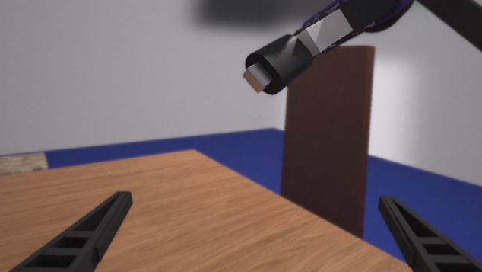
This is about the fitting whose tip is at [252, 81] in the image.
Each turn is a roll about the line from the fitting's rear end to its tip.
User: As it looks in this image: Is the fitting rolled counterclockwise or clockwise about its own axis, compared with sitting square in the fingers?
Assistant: counterclockwise
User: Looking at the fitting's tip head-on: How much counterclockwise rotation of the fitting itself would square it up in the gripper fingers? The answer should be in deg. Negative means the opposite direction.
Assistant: -14
